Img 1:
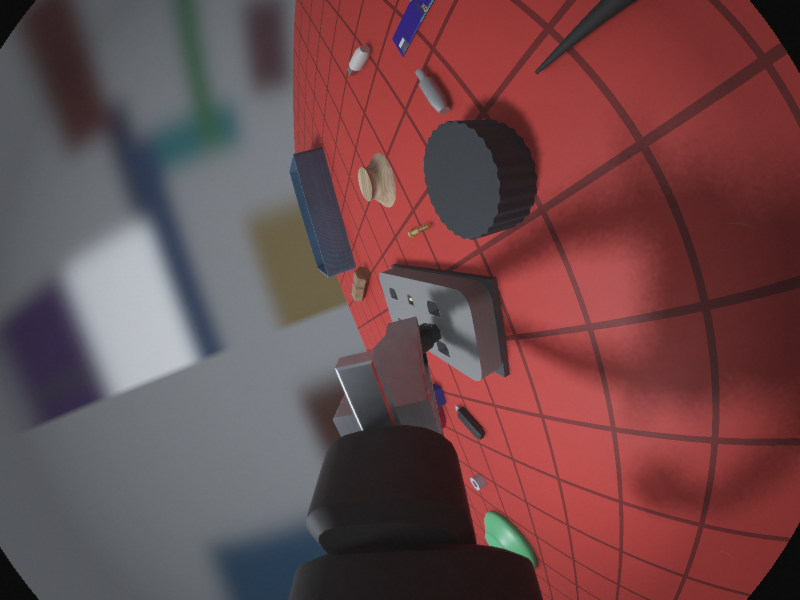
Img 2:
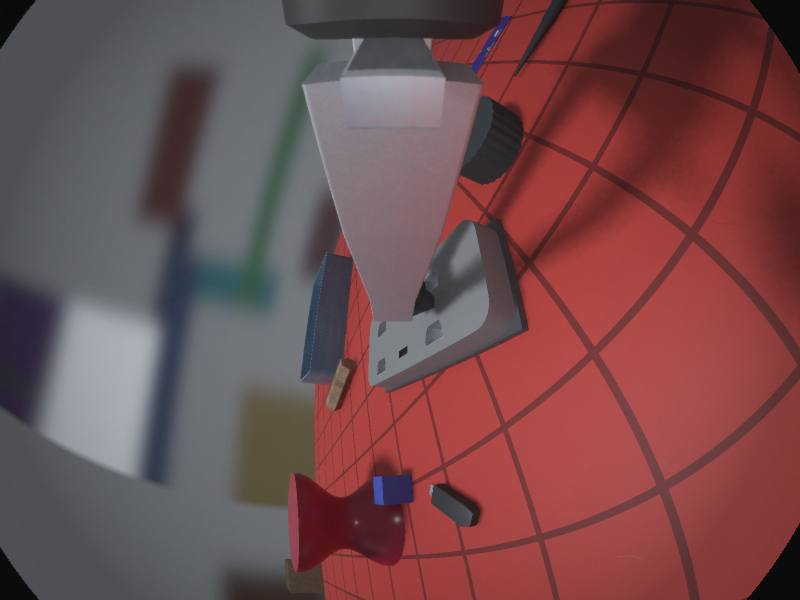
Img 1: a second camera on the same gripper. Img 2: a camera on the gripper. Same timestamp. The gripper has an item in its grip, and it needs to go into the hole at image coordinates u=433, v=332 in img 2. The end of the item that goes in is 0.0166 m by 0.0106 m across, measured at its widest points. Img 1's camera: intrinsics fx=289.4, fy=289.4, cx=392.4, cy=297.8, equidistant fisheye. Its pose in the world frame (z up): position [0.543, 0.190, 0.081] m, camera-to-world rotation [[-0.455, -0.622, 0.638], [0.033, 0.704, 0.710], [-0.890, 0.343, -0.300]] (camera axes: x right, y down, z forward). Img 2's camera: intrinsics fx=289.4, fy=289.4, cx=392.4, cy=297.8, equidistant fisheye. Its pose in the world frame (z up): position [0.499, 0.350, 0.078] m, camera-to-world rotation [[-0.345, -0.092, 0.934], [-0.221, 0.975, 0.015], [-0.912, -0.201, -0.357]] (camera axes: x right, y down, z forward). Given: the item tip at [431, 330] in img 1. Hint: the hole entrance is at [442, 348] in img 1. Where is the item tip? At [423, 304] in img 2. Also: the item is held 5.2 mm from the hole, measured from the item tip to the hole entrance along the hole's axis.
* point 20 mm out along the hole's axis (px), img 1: [419, 359]
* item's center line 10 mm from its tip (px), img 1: [422, 336]
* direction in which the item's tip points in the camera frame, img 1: [0.72, -0.34, 0.61]
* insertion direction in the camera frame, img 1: [0.89, -0.34, 0.30]
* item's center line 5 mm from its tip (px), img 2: [417, 300]
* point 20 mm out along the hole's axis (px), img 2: [400, 326]
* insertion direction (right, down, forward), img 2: [0.91, 0.20, 0.36]
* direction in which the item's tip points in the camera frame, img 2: [0.71, 0.38, 0.59]
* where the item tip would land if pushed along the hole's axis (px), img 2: [430, 305]
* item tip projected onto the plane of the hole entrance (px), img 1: [437, 327]
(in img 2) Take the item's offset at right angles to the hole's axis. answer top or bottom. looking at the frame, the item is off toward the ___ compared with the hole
top
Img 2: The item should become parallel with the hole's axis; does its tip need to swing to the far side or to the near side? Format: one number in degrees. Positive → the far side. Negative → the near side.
-16.9
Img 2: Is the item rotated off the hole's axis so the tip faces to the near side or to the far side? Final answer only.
far side
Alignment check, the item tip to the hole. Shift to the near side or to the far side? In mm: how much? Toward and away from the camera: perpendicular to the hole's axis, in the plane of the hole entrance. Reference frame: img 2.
8.6 mm to the near side
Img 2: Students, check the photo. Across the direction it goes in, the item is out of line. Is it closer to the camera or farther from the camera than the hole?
Farther
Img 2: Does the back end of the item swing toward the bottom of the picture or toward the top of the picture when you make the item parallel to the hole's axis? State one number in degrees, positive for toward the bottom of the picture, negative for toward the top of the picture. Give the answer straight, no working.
11.7
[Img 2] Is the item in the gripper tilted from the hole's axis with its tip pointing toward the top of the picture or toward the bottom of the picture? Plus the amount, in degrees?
11.7° down
